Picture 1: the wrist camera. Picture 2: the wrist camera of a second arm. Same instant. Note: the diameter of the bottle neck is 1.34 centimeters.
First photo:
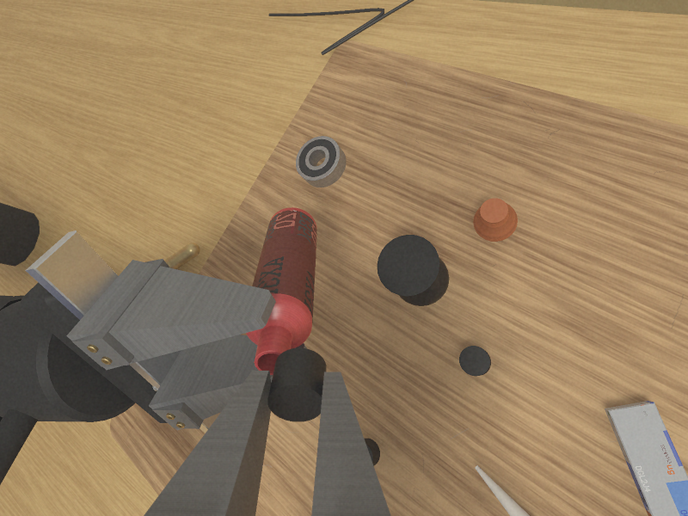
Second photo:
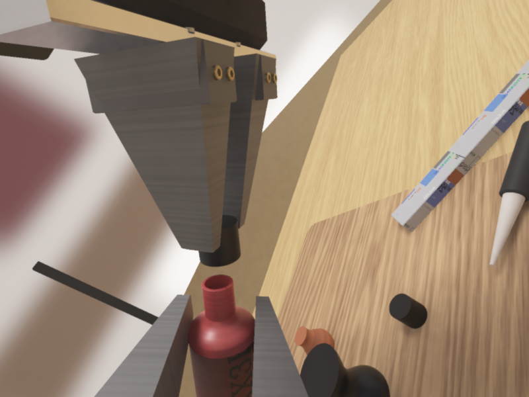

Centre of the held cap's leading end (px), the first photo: (300, 365)
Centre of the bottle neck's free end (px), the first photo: (271, 363)
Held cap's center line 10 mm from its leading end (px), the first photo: (298, 387)
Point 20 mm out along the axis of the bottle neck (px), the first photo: (264, 407)
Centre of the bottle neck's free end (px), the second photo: (217, 282)
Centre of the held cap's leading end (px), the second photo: (220, 256)
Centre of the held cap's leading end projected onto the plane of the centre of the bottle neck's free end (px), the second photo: (221, 267)
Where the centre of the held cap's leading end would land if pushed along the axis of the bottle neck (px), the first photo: (301, 354)

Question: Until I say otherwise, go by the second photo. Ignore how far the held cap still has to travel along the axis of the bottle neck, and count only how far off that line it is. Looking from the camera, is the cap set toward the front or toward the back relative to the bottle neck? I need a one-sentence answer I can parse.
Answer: It is set toward the back.

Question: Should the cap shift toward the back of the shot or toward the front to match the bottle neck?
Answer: Toward the front

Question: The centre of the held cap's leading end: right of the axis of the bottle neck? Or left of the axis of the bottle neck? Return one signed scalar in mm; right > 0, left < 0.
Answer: 2

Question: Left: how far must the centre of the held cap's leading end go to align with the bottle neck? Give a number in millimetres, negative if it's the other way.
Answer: 2
